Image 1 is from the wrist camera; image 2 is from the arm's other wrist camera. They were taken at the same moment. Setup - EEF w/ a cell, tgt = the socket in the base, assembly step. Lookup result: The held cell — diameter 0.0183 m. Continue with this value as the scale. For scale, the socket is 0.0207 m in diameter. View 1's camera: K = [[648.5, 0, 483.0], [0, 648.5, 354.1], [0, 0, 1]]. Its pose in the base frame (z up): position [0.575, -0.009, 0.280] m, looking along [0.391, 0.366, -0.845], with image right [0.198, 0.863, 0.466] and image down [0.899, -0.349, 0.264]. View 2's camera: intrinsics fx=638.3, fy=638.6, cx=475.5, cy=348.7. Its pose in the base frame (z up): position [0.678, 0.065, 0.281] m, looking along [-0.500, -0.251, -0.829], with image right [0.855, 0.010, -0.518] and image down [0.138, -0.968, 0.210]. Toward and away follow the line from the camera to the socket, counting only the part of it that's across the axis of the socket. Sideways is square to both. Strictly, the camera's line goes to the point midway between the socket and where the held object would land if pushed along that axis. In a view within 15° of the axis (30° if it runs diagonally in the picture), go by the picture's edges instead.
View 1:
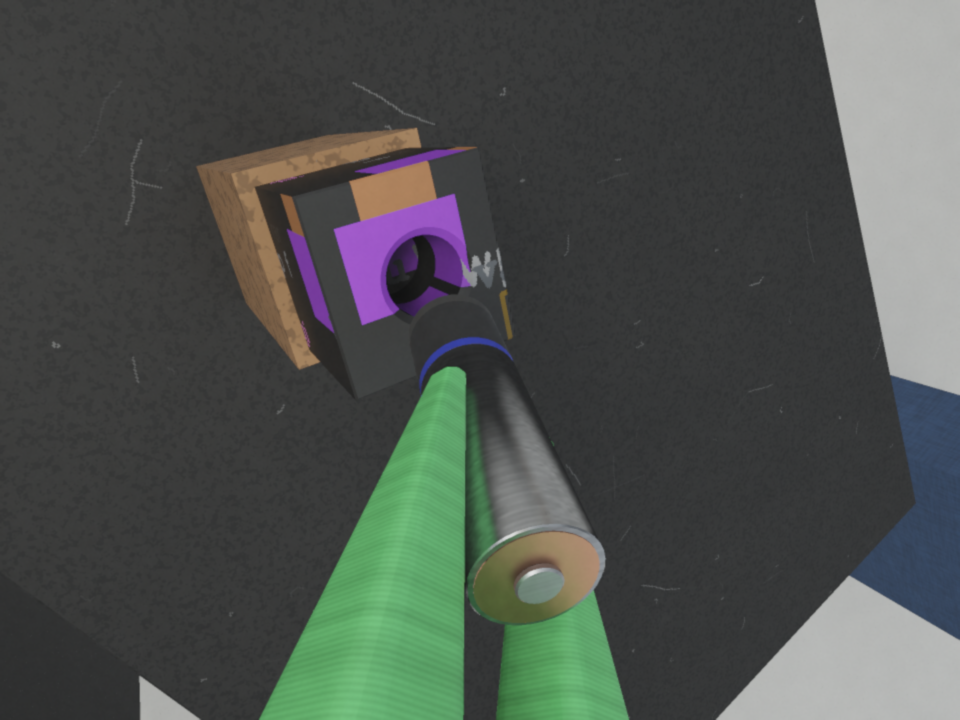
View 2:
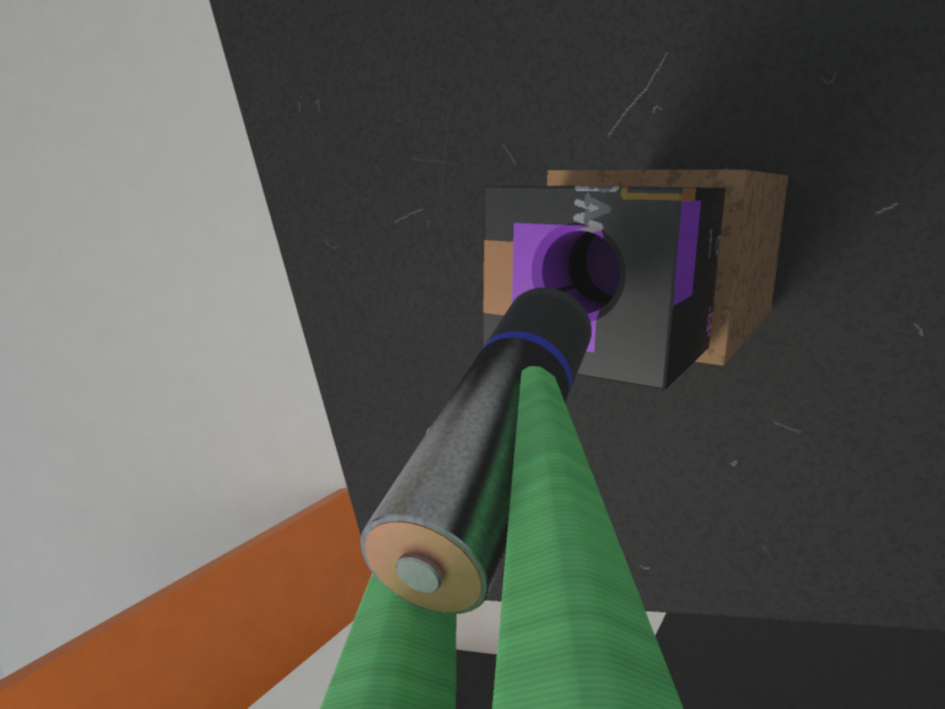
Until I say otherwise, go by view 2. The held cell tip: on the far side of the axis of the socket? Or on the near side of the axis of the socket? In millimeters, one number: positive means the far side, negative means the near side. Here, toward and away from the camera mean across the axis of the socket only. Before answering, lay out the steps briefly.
View 2: tip at (548, 325), socket at (576, 273)
View 1: tip at (451, 333), socket at (428, 277)
Let g be the gap along the axis, d the offset away from view 2's camera, and s the offset downward in view 2
s ≈ 9.0 mm
In view 2 it looks 8.4 mm out along the axis: 0.4 g + 0.92 d - 0.07 s = 8.4
In view 1 it looks 8.8 mm out along the axis: 0.42 g - 0.8 d - 0.42 s = 8.8
Solving: g = 26.6 mm, d = -1.8 mm
=> -1.8

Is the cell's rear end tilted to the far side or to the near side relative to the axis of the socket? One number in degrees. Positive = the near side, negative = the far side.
+2

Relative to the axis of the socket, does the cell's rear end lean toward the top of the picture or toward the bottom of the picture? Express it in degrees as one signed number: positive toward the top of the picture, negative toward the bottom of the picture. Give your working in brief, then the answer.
Tip at (548, 325)
50 mm back along its center line: (463, 489)
If it were straight, that would be at (402, 387)
The difference has a component of 117.6 px toward the bottom of the picture
At about 6.79 px/mm, that's 117.6 / 6.79 = 17.3 mm
Its rear end leans asin(17.3 / 50) = 20° that way, so its tip points toward the top of the picture
=> -20

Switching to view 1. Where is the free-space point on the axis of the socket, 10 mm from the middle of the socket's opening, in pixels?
(445, 284)

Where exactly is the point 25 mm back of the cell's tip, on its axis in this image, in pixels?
(475, 400)

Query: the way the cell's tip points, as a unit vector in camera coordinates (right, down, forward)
[-0.21, -0.51, 0.84]

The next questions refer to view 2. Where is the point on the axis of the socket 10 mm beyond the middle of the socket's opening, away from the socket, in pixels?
(559, 278)

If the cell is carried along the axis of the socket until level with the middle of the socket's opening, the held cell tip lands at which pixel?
(594, 306)

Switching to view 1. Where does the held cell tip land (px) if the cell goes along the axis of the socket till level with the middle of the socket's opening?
(405, 307)
